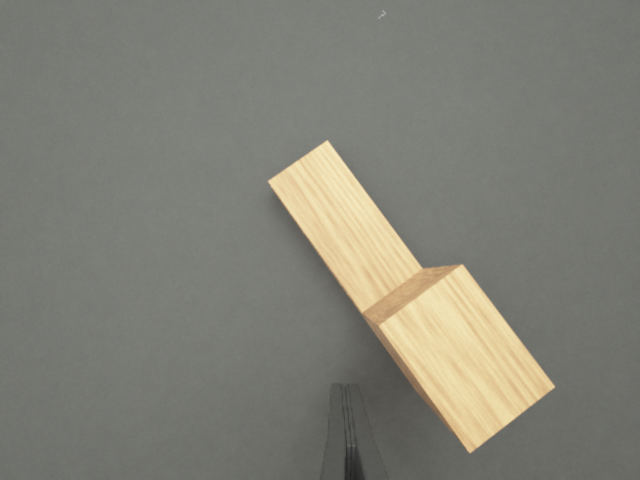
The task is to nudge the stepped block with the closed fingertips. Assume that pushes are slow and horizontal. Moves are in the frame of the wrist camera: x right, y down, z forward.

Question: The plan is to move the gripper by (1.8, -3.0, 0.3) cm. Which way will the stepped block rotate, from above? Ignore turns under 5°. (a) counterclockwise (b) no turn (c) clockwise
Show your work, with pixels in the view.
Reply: The push goes from (344, 401) to (389, 323).
In the view, it goes mostly up.
The center of mass is at (404, 302).
The push's line passes through the center of mass.
Pushing up, through the center of mass, slides it with almost no turn.
Answer: b

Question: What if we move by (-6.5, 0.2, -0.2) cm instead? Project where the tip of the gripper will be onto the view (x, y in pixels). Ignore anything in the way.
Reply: (176, 408)

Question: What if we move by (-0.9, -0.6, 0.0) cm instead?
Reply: (321, 386)
